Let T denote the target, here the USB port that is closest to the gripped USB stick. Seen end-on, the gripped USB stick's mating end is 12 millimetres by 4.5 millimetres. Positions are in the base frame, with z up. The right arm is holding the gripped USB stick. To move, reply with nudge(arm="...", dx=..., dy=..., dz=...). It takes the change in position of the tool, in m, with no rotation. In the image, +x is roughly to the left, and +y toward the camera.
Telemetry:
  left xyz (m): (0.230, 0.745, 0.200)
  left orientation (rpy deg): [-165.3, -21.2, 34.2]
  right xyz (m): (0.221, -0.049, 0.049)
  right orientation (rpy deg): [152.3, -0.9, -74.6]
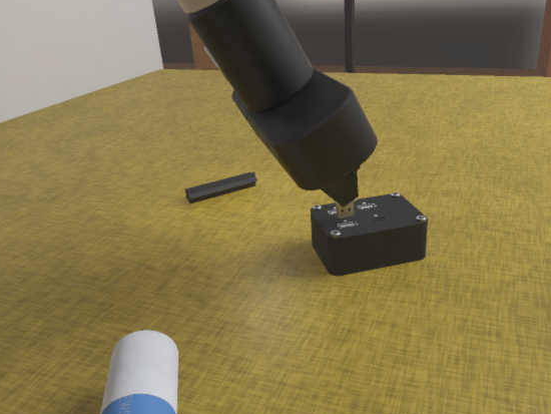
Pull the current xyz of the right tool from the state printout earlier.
(0.221, -0.049, 0.049)
